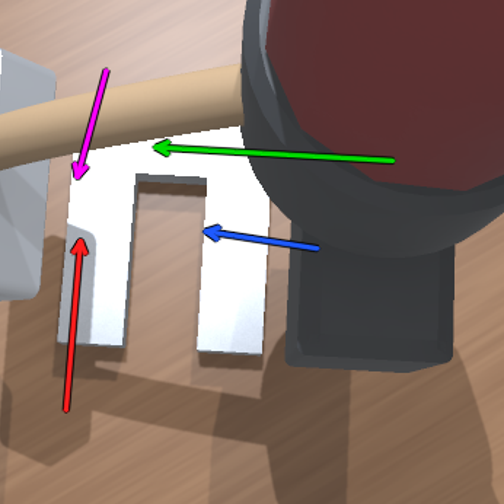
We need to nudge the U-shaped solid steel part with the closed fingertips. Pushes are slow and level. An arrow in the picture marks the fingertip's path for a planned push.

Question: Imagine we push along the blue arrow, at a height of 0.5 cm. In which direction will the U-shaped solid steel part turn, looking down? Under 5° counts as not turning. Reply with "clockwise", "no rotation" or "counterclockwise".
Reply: no rotation
